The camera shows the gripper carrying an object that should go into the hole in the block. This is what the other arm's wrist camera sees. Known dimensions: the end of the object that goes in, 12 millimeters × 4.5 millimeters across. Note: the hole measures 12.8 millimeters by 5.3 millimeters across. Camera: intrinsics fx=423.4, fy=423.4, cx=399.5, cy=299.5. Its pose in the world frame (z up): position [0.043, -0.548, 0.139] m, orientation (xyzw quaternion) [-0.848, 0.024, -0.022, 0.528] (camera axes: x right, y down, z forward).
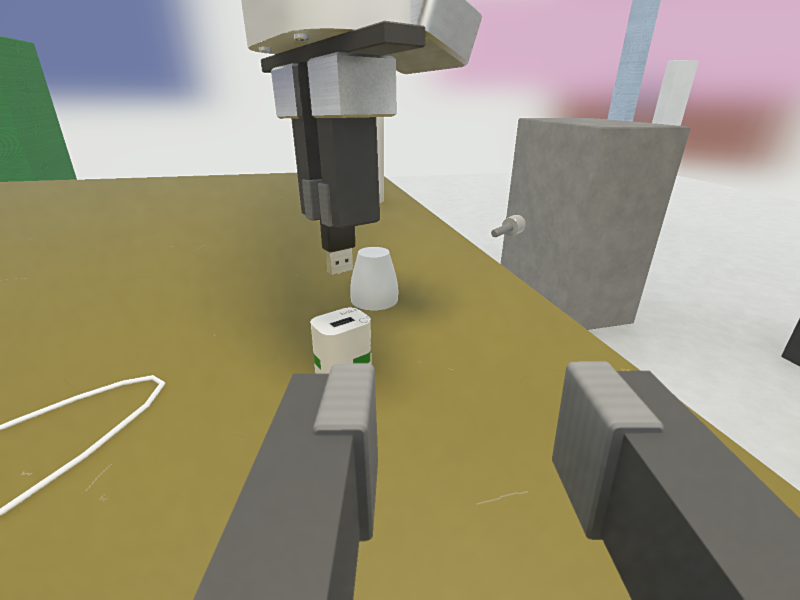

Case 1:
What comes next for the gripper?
It's lined up and straight, so slide it straight in.
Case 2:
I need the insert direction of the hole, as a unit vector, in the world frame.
[0.00, 0.00, -1.00]
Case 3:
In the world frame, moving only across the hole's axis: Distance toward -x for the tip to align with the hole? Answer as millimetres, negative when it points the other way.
0.3
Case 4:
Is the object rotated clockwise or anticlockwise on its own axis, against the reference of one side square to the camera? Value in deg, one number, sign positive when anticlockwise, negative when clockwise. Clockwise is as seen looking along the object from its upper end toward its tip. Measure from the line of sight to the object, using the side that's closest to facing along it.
28
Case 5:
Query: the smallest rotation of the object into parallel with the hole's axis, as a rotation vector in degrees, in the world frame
[0, 0, 0]
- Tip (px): [340, 271]
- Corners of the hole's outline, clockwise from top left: [329, 323], [350, 316], [355, 320], [334, 327]
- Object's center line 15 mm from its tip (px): [338, 241]
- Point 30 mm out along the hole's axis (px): [339, 268]
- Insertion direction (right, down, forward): [-0.01, 0.90, 0.44]
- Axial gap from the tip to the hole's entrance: 28.4 mm
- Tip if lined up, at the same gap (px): [339, 271]
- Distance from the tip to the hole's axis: 0.4 mm
